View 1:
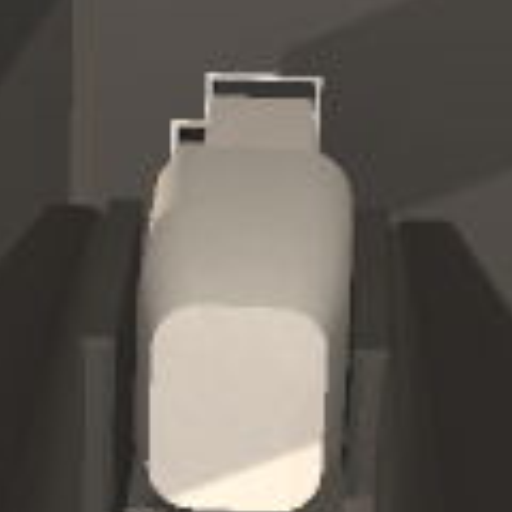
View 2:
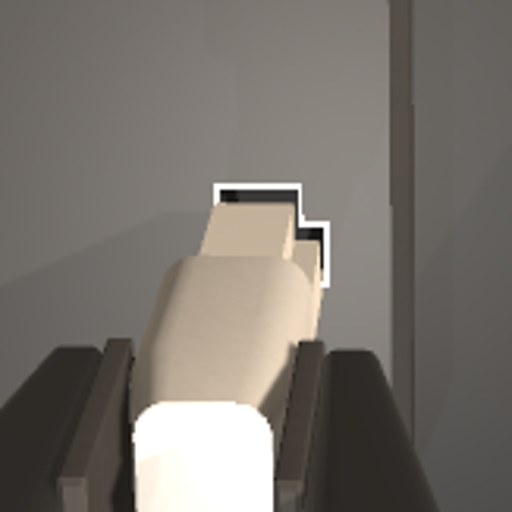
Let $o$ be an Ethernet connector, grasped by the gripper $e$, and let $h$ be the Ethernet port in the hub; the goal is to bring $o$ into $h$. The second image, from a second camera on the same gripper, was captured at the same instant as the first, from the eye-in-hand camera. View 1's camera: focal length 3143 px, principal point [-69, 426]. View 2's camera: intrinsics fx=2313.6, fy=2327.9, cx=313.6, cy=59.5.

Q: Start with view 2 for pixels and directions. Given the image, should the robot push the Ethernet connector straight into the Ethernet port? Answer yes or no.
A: Yes. It's lined up and straight, so push it straight in.
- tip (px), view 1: [258, 181]
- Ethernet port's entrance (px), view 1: [260, 165]
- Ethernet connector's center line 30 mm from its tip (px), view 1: [241, 356]
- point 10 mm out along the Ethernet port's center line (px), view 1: [255, 216]
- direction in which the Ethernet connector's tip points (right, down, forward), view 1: [0.13, -0.40, 0.91]
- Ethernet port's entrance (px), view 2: [259, 253]
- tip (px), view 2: [256, 266]
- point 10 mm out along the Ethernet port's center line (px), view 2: [248, 300]
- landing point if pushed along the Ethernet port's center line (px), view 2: [259, 252]
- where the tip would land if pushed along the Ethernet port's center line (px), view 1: [260, 165]
